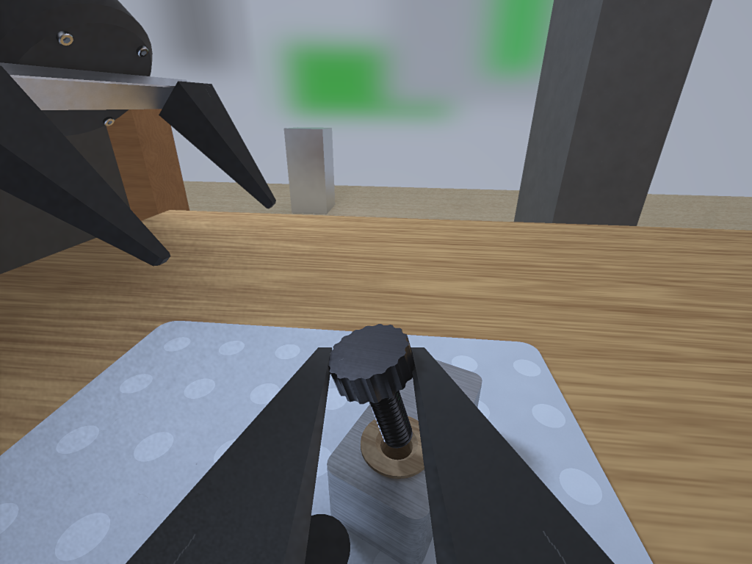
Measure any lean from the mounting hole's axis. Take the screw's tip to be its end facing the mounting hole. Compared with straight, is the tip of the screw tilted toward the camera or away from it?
The tip is tilted 2° away from the camera.

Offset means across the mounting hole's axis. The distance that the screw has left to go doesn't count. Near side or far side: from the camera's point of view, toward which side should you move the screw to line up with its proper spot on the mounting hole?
Far side

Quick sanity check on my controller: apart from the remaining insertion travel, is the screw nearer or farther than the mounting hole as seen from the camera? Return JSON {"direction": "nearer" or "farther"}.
{"direction": "nearer"}

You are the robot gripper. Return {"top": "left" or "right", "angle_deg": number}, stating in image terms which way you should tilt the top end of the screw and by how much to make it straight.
{"top": "right", "angle_deg": 16}
